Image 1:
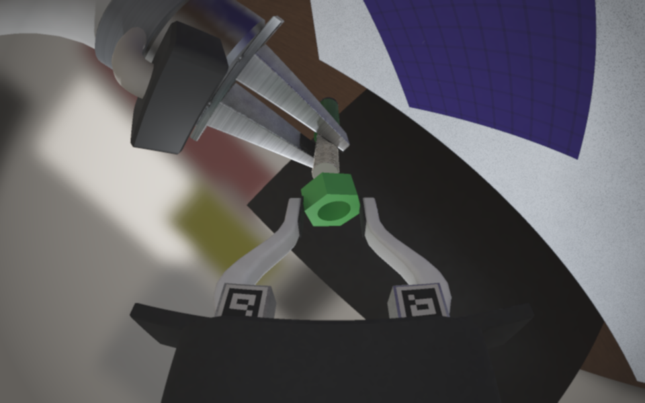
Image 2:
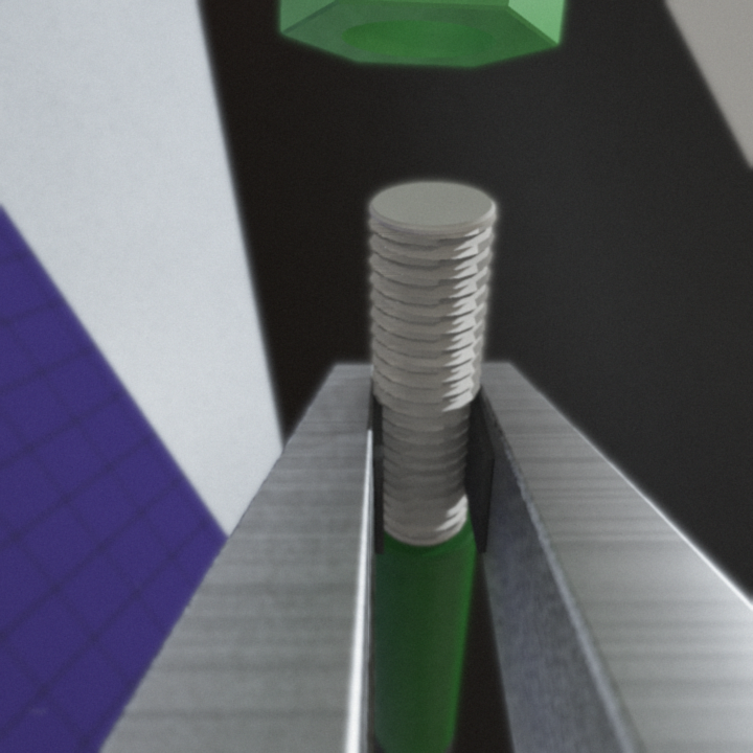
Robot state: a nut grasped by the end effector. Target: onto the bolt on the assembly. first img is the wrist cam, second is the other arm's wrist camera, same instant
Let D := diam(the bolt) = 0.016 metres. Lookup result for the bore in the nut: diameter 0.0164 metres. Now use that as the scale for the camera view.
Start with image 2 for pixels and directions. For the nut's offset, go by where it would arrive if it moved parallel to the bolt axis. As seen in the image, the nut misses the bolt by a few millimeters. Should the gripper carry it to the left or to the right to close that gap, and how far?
To the right, 2.0 mm
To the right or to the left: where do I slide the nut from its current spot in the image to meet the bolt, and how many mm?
To the right, 2.0 mm
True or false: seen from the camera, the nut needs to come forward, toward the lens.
True
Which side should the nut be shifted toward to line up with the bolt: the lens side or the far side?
the lens side
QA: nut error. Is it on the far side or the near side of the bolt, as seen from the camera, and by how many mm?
Far side, 1.0 mm
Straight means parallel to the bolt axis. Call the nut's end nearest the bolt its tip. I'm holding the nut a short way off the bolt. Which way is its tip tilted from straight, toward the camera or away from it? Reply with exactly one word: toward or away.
toward
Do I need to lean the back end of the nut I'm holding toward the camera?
Yes.
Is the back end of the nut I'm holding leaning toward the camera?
No.
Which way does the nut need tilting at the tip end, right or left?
Right
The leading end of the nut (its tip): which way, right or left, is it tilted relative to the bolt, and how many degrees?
Left, 2°
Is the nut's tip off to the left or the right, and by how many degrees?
The left, 2°
